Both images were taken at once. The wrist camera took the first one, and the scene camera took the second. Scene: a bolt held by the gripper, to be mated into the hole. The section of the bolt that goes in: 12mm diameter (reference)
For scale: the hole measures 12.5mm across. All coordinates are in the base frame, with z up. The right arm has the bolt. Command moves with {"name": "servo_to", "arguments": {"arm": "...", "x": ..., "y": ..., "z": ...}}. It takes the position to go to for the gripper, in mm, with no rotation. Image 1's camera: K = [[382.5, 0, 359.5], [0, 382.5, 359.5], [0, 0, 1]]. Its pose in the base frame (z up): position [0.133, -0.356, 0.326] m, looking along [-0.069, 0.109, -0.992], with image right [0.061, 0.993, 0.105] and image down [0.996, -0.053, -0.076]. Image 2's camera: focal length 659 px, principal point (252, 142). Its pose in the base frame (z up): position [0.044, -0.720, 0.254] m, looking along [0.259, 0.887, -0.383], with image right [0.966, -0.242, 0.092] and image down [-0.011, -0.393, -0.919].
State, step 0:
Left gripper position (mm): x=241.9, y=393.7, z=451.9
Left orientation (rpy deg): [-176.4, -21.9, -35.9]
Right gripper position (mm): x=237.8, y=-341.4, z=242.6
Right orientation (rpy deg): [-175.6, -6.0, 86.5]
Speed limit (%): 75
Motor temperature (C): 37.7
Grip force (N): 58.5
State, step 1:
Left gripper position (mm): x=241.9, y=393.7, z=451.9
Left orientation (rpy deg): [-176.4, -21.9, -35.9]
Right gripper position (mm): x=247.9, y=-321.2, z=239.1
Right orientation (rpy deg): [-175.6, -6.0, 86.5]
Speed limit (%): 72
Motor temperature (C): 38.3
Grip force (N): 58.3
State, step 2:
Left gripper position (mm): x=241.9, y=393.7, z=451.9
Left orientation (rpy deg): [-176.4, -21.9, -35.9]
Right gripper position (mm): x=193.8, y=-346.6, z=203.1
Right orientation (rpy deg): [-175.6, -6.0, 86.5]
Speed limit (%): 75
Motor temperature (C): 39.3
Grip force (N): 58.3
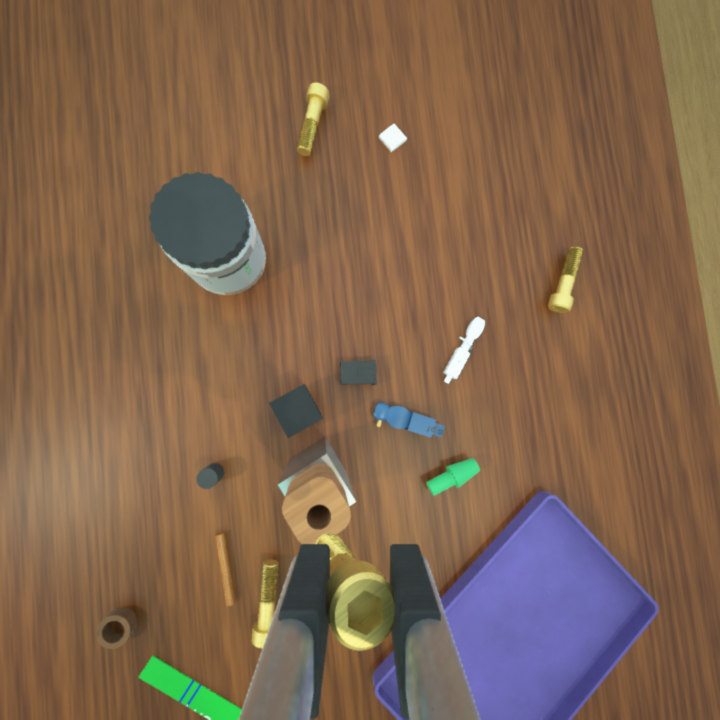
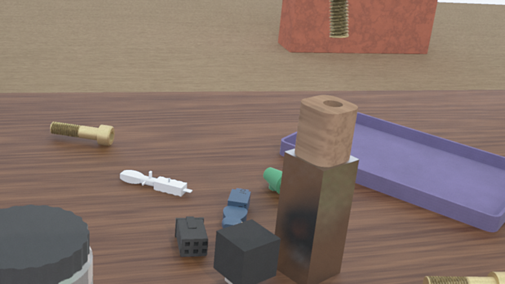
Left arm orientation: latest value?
[-176.4, -21.9, -35.9]

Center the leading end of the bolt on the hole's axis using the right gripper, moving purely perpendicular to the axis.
{"name": "servo_to", "arguments": {"arm": "right", "x": 194.6, "y": -350.6, "z": 203.1}}

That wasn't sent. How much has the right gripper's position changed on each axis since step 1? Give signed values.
x=-54.1, y=-25.4, z=-36.0

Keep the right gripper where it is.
{"name": "servo_to", "arguments": {"arm": "right", "x": 193.8, "y": -346.6, "z": 203.1}}
